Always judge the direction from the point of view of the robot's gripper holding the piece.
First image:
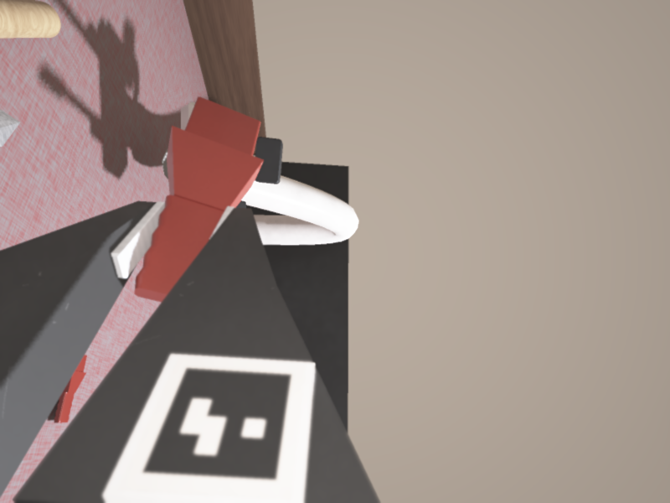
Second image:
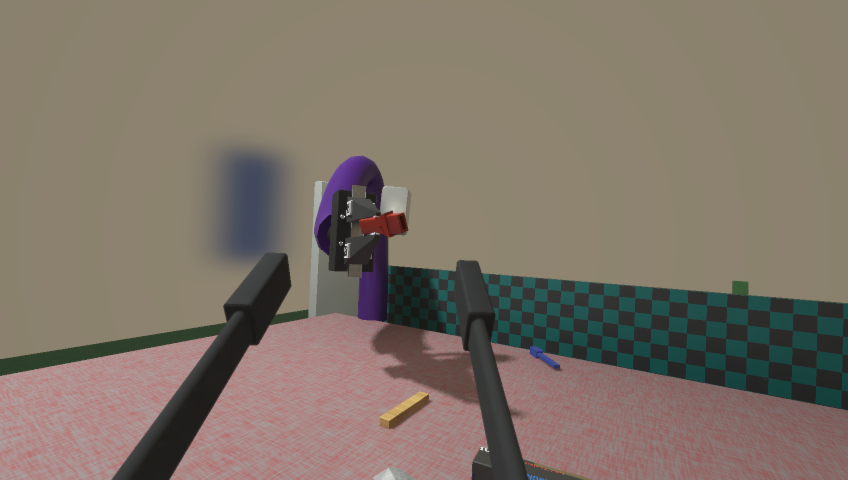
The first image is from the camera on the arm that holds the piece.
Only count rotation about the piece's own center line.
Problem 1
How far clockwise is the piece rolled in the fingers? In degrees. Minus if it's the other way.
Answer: 22.6
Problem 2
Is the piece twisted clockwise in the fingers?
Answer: yes
